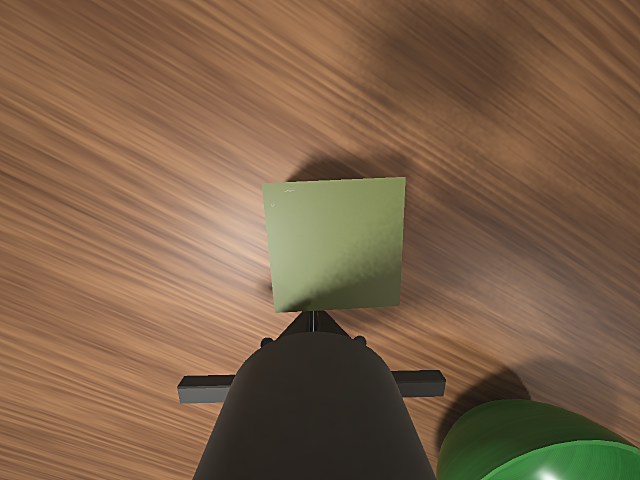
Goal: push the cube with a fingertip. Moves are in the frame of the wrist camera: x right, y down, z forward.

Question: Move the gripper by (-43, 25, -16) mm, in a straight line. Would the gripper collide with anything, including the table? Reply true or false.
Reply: false

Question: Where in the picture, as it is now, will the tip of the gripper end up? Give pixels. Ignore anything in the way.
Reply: (237, 364)

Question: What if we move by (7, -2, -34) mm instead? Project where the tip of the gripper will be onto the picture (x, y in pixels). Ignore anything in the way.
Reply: (325, 329)

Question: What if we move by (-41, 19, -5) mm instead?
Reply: (246, 344)

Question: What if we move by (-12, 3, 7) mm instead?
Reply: (295, 311)

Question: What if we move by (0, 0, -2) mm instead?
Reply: (313, 311)
